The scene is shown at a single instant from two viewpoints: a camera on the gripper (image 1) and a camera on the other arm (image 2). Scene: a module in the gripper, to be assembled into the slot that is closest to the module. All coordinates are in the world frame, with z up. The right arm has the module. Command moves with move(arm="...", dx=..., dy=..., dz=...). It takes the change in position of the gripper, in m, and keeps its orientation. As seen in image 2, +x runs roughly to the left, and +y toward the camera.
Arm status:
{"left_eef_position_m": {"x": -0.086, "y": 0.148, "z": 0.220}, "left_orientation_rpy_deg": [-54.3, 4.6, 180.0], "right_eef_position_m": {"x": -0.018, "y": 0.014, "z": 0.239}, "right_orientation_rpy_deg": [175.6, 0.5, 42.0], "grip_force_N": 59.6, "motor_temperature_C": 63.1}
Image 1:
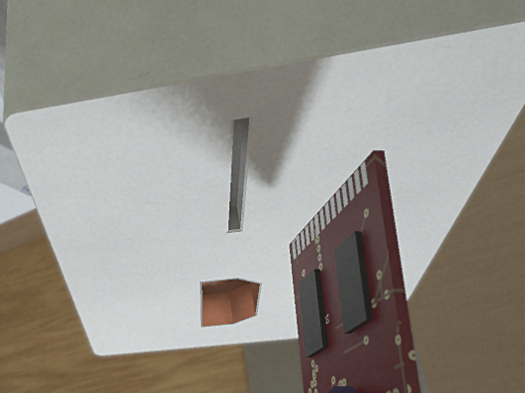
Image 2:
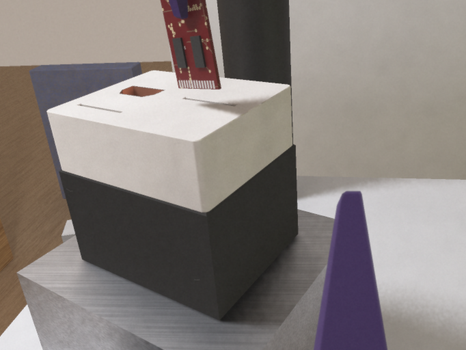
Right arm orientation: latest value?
[175.6, 0.5, 42.0]
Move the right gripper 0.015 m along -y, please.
move(arm="right", dx=0.000, dy=-0.015, dz=0.000)
